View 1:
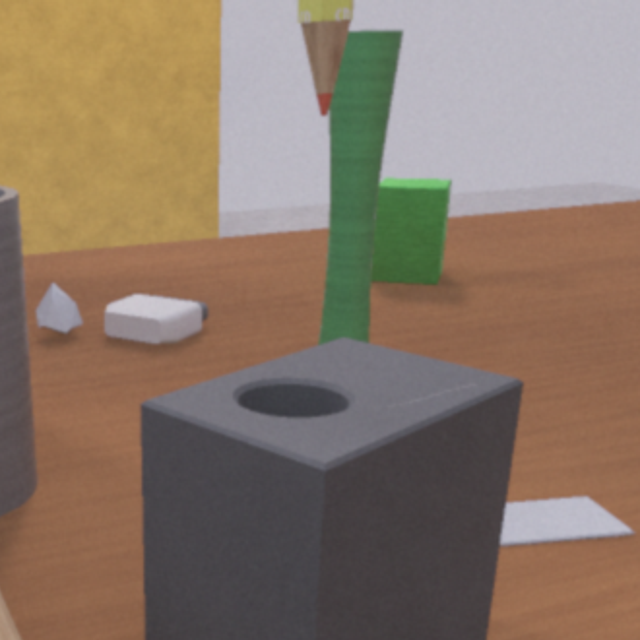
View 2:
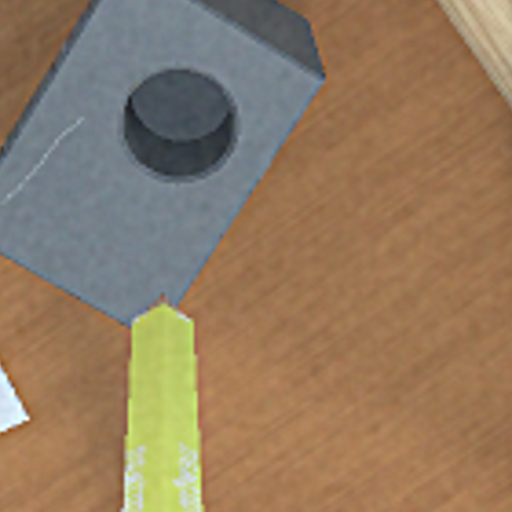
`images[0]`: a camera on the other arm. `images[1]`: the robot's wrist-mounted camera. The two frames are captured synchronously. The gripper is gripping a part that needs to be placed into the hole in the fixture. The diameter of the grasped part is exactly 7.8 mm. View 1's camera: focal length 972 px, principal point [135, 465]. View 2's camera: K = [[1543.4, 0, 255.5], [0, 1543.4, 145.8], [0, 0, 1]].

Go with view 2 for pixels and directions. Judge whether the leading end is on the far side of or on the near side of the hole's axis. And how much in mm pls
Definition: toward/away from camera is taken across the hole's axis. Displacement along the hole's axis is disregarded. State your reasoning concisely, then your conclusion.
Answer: View 2: leading end at [162, 297], hole at [178, 124]
View 1: leading end at [323, 116], hole at [293, 396]
Let g be the gap along the axis, d the offset away from view 2's camera, and s the offset to the right in view 2
s ≈ 0.4 mm
In view 2 it looks 20.8 mm out along the axis: 0.25 g + 0.97 d = 20.8
In view 1 it looks 38.8 mm out along the axis: 0.94 g + 0.32 d + 0.08 s = 38.8
Solving: g = 37.2 mm, d = 11.9 mm
Answer: 11.9 mm to the far side
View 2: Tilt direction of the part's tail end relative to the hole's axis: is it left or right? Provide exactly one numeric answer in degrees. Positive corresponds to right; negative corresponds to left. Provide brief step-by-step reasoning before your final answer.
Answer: Leading end at [162, 297]
30 mm back along its center line: [162, 406]
If it were straight, that would be at [151, 402]
The difference has a component of 11.4 px right
At about 9.88 px/mm, that's 11.4 / 9.88 = 1.2 mm
Its tail end leans asin(1.2 / 30) = 2° that way, so its leading end points left
Answer: 2
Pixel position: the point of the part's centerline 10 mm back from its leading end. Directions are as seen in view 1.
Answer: [325, 37]
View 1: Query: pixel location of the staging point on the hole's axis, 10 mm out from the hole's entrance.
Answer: [296, 328]
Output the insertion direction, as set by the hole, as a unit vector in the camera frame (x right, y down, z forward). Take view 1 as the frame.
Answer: [0.02, 0.92, 0.40]
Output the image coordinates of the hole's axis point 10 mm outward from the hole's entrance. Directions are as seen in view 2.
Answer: [176, 143]
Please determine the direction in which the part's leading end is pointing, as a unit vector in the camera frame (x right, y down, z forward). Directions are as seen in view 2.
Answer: [-0.06, -0.27, 0.96]
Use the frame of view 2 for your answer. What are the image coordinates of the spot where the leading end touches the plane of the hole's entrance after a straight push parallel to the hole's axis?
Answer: [172, 205]
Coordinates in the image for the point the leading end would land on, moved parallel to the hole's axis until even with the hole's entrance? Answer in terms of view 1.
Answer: [310, 371]
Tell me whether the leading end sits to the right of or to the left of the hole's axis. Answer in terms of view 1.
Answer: right
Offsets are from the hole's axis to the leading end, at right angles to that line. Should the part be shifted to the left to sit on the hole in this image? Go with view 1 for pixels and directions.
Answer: Yes
